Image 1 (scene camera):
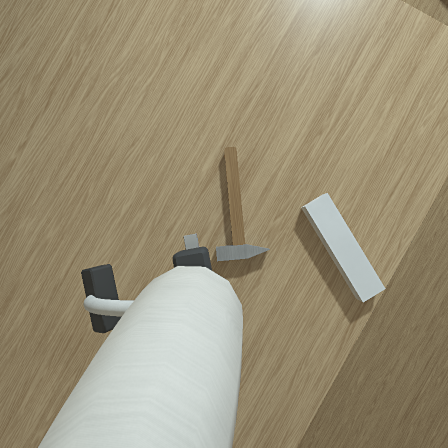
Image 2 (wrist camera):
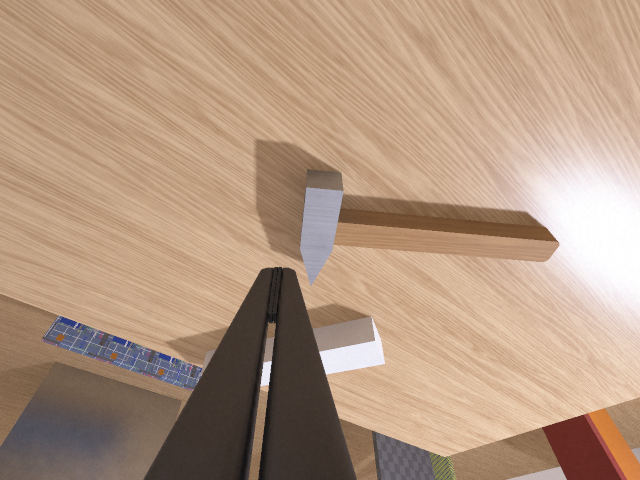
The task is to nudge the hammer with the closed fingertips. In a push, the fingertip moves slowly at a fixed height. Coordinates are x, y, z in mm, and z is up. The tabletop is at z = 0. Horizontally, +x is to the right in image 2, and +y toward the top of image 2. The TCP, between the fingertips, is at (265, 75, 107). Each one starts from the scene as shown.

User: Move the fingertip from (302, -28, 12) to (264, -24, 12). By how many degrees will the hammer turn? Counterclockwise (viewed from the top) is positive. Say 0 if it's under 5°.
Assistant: -18

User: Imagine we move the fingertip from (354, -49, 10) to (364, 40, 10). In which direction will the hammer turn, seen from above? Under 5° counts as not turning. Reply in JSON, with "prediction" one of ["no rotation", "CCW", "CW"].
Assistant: {"prediction": "CCW"}

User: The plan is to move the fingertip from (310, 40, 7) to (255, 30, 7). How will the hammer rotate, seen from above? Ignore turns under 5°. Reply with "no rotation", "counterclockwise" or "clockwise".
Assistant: counterclockwise

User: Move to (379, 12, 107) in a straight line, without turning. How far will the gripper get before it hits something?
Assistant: All the way

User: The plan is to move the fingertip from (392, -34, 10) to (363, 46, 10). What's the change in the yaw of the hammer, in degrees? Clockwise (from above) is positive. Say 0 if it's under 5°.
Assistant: -33

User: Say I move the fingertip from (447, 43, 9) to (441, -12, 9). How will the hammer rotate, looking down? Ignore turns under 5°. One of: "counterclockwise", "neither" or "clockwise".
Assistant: clockwise

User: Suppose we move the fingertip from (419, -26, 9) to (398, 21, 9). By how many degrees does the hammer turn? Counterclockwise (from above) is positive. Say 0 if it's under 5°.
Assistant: 14

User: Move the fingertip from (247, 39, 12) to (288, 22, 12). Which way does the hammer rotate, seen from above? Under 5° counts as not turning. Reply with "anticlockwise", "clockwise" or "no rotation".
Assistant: no rotation

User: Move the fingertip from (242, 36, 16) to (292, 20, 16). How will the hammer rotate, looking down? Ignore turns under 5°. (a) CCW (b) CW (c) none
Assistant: c

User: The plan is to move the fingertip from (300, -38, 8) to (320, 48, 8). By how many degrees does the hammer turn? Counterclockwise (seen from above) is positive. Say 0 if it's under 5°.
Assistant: 51

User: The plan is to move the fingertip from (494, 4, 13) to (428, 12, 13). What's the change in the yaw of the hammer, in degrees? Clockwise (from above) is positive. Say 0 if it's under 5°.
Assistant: 0
